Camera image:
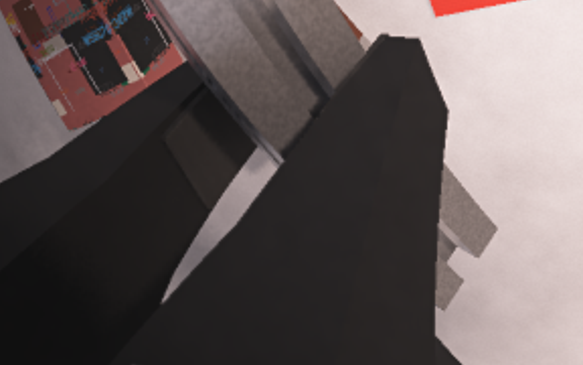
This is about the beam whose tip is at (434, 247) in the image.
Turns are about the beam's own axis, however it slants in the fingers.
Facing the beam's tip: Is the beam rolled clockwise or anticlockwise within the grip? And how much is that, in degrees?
anticlockwise, 22°
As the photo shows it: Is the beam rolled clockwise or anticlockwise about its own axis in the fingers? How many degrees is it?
clockwise, 22°
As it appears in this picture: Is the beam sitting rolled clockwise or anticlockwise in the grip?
clockwise
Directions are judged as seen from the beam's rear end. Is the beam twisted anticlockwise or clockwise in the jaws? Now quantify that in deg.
clockwise, 22°
